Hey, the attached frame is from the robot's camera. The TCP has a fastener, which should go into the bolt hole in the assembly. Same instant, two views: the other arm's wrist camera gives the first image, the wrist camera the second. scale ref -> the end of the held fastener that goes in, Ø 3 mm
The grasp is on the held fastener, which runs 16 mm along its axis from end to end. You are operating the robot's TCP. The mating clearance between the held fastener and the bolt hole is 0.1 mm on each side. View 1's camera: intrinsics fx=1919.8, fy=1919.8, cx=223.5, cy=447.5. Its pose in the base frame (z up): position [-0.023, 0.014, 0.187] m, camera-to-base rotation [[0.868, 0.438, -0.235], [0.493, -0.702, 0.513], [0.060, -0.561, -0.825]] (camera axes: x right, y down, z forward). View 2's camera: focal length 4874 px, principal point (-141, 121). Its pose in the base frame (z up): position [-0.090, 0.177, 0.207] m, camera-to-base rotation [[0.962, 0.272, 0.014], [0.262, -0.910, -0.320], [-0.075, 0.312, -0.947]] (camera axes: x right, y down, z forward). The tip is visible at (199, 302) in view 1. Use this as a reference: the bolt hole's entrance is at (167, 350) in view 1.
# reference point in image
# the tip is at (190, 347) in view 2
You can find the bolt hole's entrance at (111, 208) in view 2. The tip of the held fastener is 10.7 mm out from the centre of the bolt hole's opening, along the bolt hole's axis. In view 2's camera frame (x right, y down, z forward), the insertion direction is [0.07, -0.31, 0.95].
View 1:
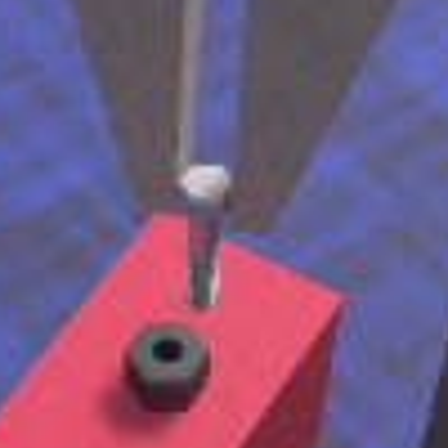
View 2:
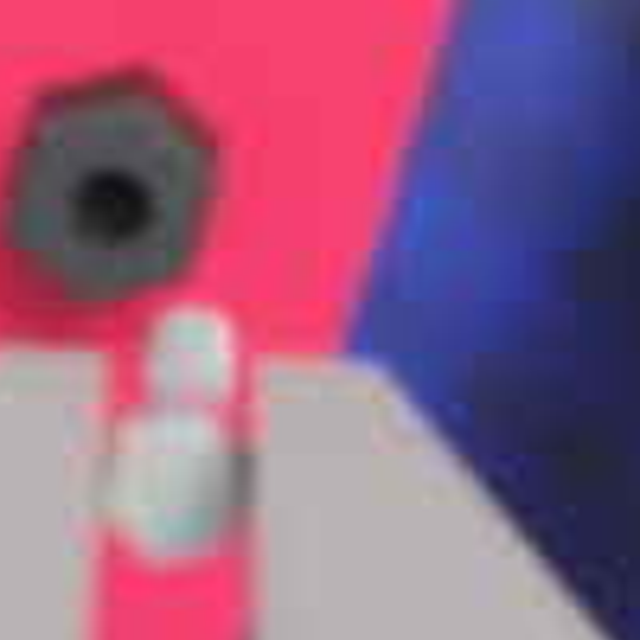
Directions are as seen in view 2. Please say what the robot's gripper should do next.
Tilt the fastener's back end 3° away from the camera, pivoting on its tip. Move the fastener 0.0032 m left and 0.0014 m towards the camera. Then push it straight in.
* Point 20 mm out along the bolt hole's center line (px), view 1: (175, 219)
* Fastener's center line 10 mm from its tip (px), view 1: (204, 229)
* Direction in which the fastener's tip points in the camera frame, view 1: [-0.05, 0.61, 0.79]
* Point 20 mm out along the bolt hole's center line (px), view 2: (96, 401)
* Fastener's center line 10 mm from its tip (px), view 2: (181, 436)
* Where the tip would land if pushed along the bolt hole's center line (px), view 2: (193, 246)
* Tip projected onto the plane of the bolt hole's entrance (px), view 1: (194, 369)
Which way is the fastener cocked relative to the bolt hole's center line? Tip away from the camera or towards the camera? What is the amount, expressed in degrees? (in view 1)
3° towards
